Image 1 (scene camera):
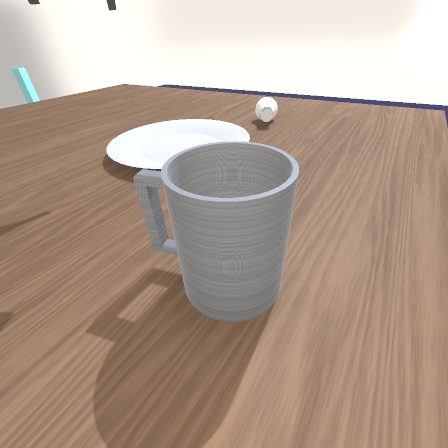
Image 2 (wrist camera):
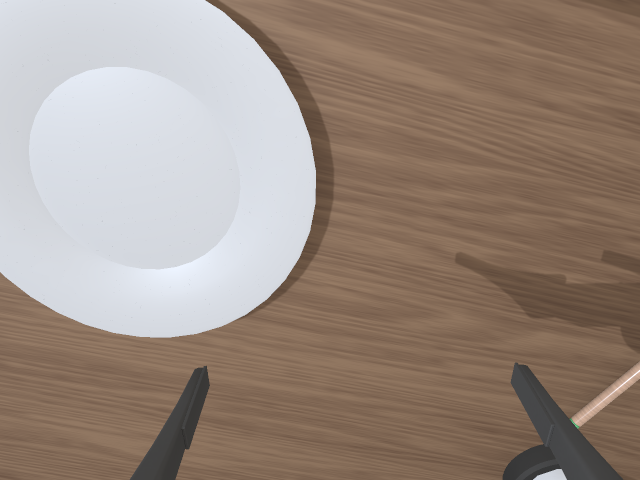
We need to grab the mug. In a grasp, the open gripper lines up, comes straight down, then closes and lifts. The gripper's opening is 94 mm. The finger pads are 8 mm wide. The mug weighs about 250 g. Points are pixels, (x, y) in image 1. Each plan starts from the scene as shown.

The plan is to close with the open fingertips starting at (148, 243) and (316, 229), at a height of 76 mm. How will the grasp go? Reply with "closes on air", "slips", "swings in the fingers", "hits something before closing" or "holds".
slips

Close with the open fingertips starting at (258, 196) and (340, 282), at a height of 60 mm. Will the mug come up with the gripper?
No

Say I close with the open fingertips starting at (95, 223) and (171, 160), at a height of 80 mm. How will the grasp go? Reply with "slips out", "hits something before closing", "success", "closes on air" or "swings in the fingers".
success
